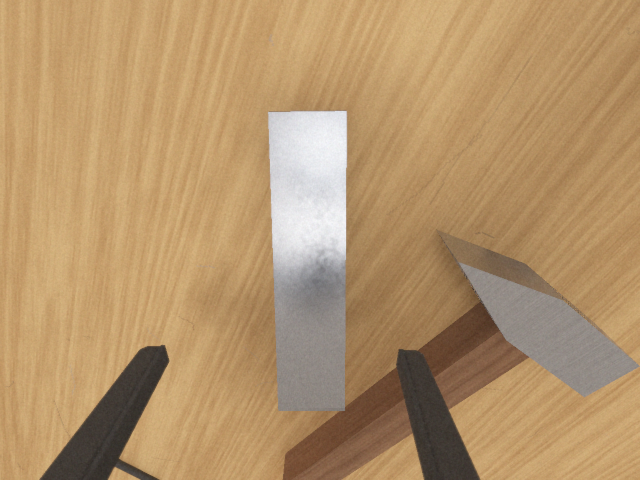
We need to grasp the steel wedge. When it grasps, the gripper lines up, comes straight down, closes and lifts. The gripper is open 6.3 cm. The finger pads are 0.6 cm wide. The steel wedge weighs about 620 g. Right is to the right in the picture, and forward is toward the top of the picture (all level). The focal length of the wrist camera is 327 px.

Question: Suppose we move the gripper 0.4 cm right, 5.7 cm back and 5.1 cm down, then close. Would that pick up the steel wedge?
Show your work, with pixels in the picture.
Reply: Open fingertips: (243, 355) and (371, 357)
Their height above the table: 1.8 cm
Way in: clear.
The fingers overlap it by 2.3 cm from their tips.
Width at the pads: 2.9 cm
Once gripped, the pads press on it head-on.
Weight: about 620 g
Center of mass: (311, 295), 3.5 cm horizontally from the middle of where it's gripped
The pads can hold that.
Answer: Yes

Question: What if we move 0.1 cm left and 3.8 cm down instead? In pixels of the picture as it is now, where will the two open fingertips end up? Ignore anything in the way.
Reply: (207, 274) and (373, 276)

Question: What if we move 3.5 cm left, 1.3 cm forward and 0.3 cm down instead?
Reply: (28, 307) and (266, 310)

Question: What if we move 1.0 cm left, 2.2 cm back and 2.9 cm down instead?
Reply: (186, 335) and (349, 338)

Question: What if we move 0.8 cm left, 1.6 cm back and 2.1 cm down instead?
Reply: (180, 338) and (357, 341)

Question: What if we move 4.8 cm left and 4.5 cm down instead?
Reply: (96, 263) and (254, 265)

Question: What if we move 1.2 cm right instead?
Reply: (212, 352) and (442, 356)
